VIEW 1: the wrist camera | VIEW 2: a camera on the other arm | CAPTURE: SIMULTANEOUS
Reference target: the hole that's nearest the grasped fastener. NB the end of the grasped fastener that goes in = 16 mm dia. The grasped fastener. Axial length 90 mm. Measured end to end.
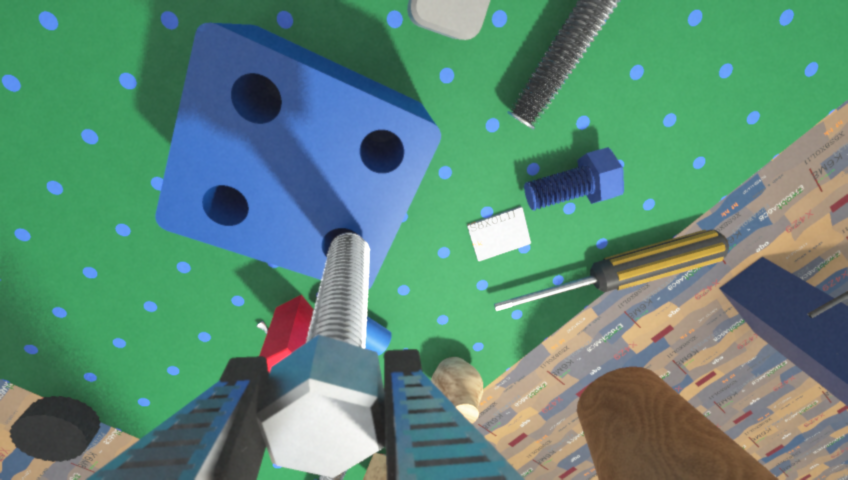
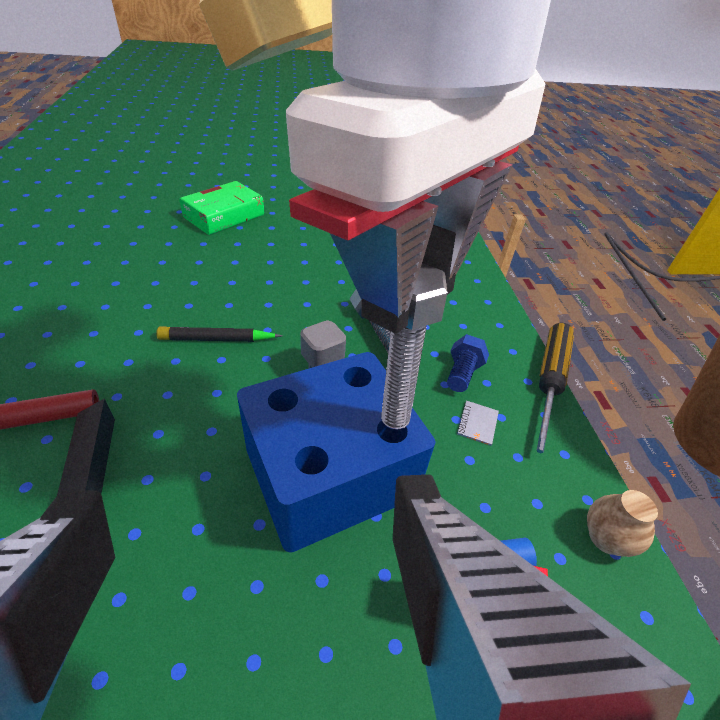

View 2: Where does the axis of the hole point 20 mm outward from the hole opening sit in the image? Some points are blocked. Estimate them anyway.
(397, 406)
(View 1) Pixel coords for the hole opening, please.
(342, 246)
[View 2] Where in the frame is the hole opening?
(392, 430)
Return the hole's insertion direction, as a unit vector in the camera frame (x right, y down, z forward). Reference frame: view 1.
[-0.11, -0.44, 0.89]
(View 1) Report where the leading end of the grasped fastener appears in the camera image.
(349, 250)
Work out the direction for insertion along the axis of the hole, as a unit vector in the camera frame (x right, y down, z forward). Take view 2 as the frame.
[-0.07, 0.71, 0.70]
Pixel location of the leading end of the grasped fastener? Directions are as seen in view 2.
(395, 418)
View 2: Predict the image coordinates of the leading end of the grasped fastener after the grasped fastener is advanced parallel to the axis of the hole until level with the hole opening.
(394, 425)
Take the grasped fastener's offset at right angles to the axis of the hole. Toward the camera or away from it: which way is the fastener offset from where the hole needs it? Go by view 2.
Away
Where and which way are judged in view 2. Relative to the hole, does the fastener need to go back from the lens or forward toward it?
Forward toward the lens, 3.6 mm.
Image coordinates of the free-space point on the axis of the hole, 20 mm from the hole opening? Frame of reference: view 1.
(338, 270)
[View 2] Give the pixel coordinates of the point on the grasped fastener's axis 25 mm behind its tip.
(400, 386)
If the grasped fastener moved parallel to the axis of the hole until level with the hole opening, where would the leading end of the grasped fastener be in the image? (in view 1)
(350, 243)
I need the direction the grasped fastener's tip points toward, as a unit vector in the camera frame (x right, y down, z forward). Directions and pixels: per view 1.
[-0.10, -0.41, 0.91]
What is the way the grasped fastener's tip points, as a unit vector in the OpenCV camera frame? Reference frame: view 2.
[-0.04, 0.72, 0.69]
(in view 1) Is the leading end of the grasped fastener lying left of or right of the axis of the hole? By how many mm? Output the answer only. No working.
3.1 mm right
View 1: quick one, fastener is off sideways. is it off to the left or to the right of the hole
to the right
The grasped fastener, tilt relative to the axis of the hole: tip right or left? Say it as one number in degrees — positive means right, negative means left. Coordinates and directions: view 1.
1
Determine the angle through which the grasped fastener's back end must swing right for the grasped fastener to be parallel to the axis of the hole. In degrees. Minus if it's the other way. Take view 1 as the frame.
1
